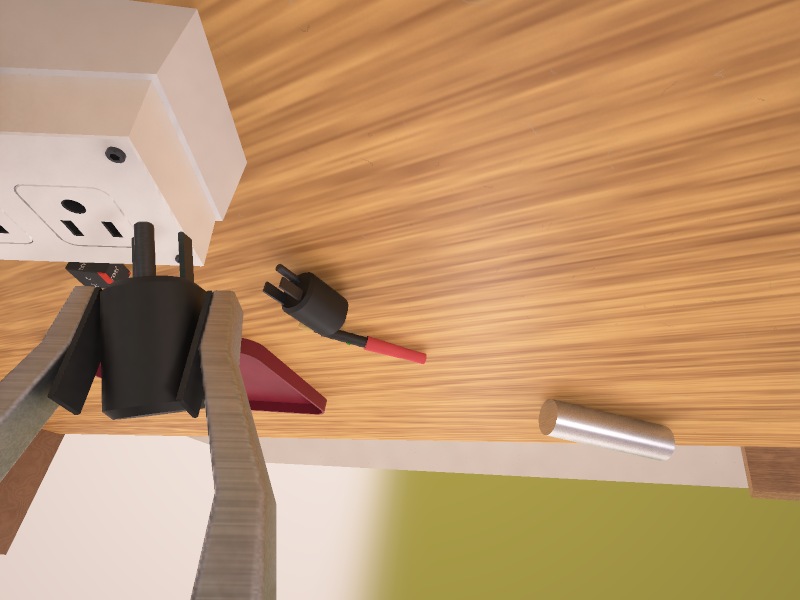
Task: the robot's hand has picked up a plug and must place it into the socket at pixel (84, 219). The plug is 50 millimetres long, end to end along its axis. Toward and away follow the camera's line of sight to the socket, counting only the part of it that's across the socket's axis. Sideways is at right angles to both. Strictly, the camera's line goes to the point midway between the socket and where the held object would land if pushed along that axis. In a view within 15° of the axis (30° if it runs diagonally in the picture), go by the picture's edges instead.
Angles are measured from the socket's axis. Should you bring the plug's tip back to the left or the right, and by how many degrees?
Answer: The right, 18°

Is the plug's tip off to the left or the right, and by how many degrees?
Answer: The left, 18°

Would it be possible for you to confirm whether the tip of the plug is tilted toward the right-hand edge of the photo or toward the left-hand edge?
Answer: It is tilted toward the left-hand edge.

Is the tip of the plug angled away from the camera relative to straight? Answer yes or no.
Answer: no

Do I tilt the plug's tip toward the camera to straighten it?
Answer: No.

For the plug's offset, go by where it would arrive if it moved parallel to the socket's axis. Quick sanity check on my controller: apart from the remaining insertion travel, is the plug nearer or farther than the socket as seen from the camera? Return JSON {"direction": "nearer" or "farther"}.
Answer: {"direction": "nearer"}

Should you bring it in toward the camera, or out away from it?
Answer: Out away from it

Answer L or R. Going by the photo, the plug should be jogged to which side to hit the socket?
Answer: L
